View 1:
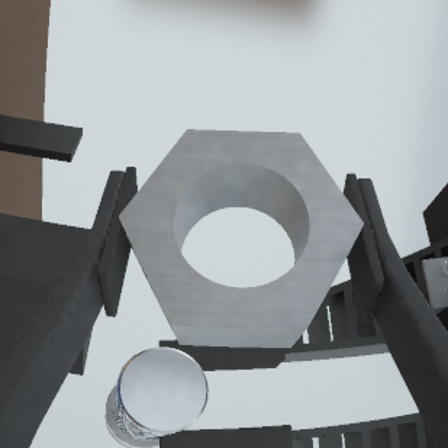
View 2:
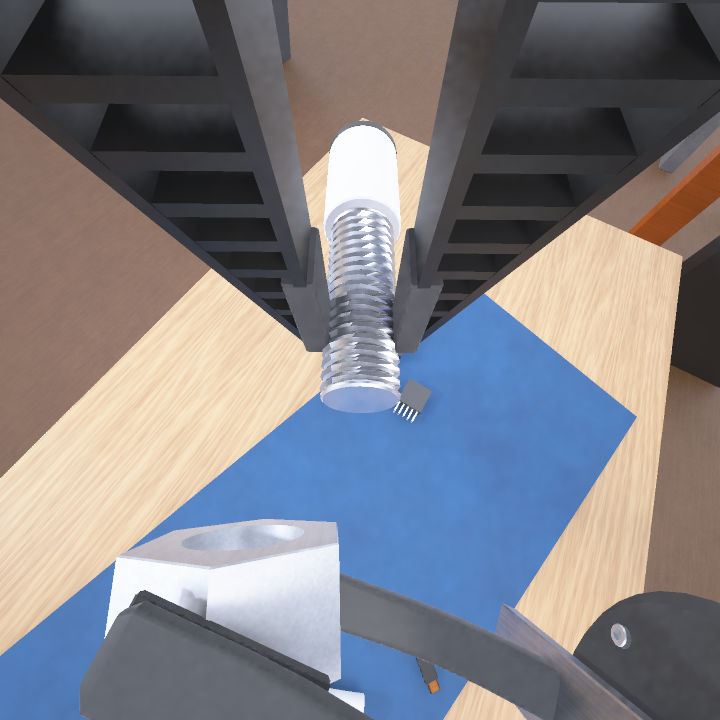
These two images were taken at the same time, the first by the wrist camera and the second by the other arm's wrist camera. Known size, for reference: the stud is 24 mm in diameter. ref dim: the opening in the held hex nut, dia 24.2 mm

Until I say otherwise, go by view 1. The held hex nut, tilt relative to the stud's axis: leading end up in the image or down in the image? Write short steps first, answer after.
Leading end at [237, 258]
20 mm back along its center line: [242, 223]
If it were straight, that would be at [262, 218]
The difference has a component of 5.3 px down in the image
At about 5.0 px/mm, that's 5.3 / 5.0 = 1.1 mm
Its rear end leans asin(1.1 / 20) = 3° that way, so its leading end points up in the image
So: up
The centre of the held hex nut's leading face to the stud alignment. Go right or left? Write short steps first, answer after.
Leading end at [237, 258], stud at [163, 389]
Gap along the axis ≈ 34.8 mm
Pushed straight on, it lands at [208, 304]
Its miss has a component of 43.5 px right
Scale that way ≈ 3.83 px/mm
Offset = 43.5 / 3.83 = 11.4 mm
So: left
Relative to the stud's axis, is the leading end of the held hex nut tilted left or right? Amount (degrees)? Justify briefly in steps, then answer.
Leading end at [237, 258]
20 mm back along its center line: [242, 223]
If it were straight, that would be at [262, 218]
The difference has a component of 20.6 px left
At about 5.42 px/mm, that's 20.6 / 5.42 = 3.8 mm
Its rear end leans asin(3.8 / 20) = 11° that way, so its leading end points right
So: right, 11°
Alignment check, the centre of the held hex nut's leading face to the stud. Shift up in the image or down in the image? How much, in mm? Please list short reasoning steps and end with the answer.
Leading end at [237, 258], stud at [163, 389]
Gap along the axis ≈ 34.8 mm
Pushed straight on, it lands at [208, 304]
Its miss has a component of 87.8 px up in the image
Scale that way ≈ 3.64 px/mm
Offset = 87.8 / 3.64 = 24.1 mm
So: down, 24.1 mm
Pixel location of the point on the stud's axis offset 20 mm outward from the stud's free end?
[172, 378]
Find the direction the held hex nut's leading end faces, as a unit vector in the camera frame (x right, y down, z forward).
[0.00, 0.58, 0.81]
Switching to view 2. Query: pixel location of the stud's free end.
[360, 400]
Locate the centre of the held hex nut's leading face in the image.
[245, 535]
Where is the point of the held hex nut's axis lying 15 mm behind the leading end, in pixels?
[241, 619]
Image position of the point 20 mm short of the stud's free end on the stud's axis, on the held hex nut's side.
[359, 473]
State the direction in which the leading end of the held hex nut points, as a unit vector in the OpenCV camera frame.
[-0.03, -0.96, 0.28]
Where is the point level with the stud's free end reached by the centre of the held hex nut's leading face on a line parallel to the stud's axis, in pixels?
[268, 382]
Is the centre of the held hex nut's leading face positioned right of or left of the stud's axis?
left
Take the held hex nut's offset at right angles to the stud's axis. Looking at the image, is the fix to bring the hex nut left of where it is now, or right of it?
The fix is to bring it right.
